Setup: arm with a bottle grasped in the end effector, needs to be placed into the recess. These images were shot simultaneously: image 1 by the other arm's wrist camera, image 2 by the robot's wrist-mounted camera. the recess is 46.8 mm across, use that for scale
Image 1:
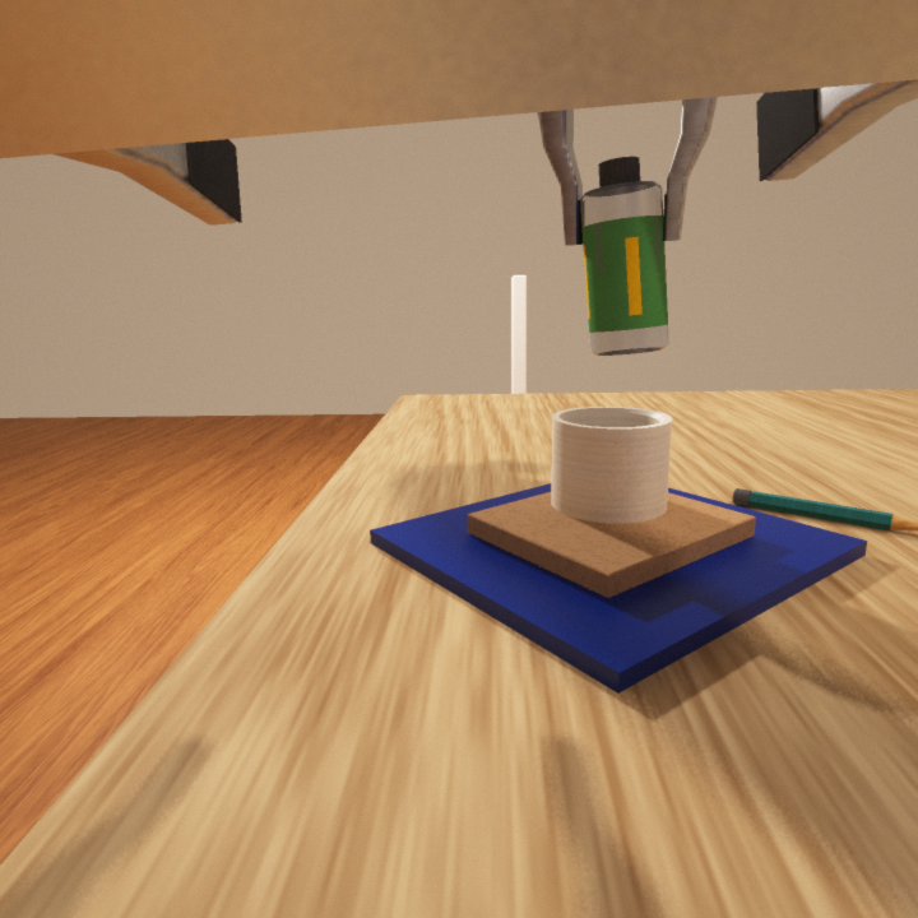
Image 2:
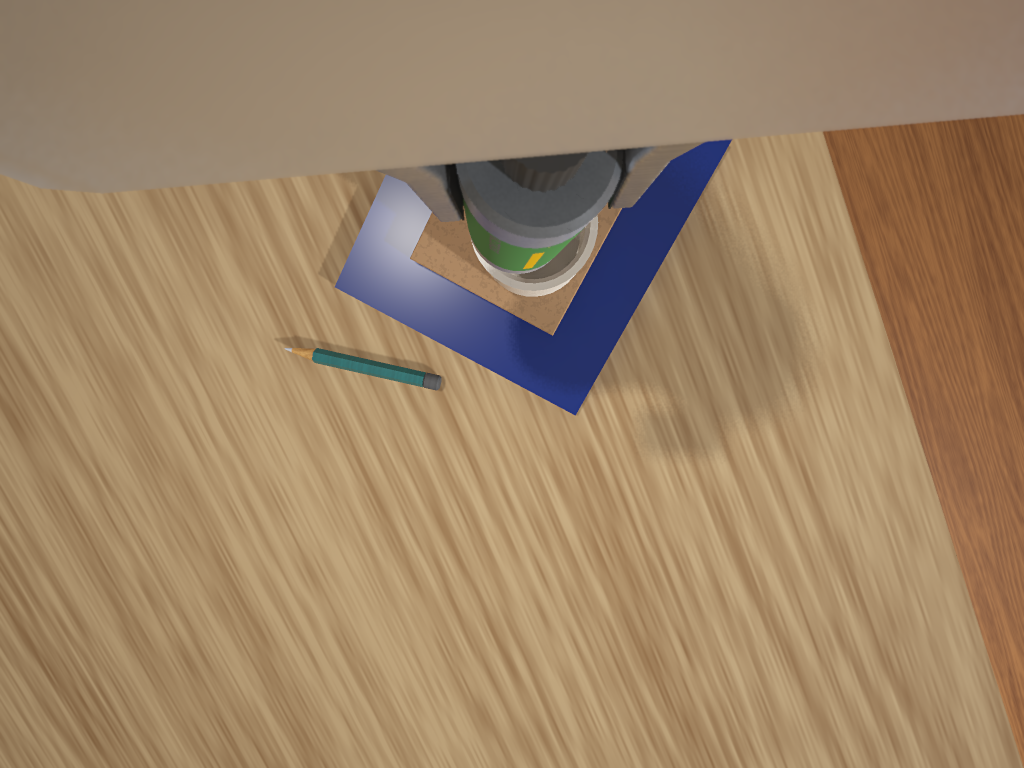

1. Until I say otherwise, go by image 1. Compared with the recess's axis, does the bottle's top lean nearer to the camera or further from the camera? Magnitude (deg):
further, 1 degree
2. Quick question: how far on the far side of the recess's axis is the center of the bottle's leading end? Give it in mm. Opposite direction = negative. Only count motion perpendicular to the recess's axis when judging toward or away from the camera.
+4.9
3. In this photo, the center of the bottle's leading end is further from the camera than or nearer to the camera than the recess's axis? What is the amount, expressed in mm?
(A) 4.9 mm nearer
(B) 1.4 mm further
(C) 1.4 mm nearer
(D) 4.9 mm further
D
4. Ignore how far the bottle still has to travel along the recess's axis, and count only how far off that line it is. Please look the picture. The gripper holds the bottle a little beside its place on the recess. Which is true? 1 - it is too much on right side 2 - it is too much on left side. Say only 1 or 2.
1
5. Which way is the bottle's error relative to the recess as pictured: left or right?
Right
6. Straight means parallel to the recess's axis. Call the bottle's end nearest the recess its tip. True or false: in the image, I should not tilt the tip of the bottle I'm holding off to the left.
False
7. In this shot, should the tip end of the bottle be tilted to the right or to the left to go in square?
It should be tilted to the left.
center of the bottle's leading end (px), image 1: (629, 351)
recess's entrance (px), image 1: (611, 416)
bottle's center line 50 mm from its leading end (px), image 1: (623, 244)
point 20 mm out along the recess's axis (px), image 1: (612, 376)
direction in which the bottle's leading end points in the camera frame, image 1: [0.11, 0.97, 0.20]
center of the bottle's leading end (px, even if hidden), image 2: (517, 224)
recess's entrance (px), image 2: (533, 225)
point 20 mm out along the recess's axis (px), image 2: (533, 214)
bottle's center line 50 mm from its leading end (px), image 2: (529, 183)
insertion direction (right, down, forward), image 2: [0.04, -0.14, 0.99]
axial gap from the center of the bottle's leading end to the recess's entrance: 31.6 mm
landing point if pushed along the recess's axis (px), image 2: (519, 240)
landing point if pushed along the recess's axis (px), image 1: (626, 415)
